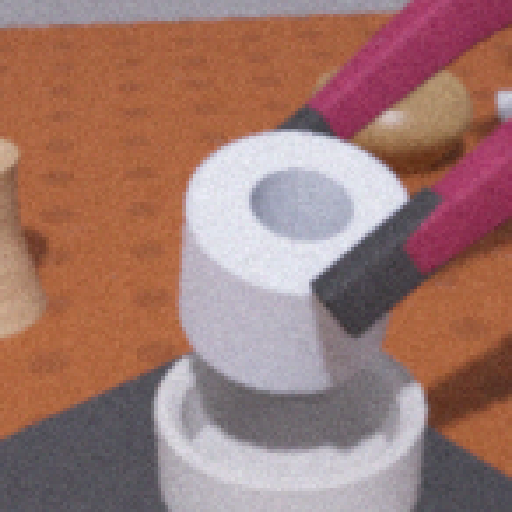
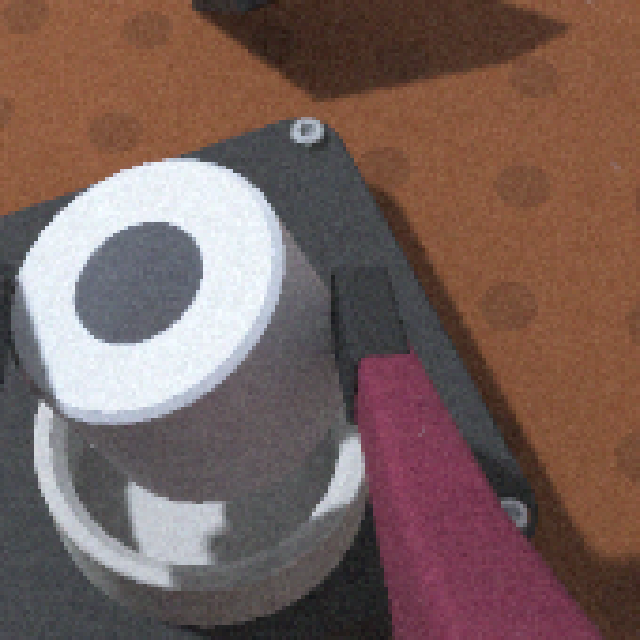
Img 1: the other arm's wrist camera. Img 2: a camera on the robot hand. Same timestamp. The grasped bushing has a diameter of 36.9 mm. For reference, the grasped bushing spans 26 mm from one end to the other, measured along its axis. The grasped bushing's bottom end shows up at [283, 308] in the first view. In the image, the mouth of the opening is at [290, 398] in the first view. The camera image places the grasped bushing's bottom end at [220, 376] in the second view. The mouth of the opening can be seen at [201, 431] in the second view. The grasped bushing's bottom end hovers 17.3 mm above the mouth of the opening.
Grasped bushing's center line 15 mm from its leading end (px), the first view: [293, 251]
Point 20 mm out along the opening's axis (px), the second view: [190, 367]
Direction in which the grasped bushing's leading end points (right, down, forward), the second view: [0.39, 0.63, 0.68]
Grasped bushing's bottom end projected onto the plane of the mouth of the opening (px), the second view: [227, 431]
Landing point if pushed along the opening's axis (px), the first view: [283, 387]

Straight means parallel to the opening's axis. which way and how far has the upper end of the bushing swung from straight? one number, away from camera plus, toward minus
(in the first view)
-18°

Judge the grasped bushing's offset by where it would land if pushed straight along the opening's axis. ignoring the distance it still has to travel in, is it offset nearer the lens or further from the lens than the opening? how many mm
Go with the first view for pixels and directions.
further from the lens, 3.6 mm

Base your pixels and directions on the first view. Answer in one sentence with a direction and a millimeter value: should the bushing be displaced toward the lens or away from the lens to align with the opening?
It should be displaced 3.6 mm toward the lens.

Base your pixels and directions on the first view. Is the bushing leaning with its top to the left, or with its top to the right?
Top to the right

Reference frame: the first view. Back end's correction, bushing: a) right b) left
b

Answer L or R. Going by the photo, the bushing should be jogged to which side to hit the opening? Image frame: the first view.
R
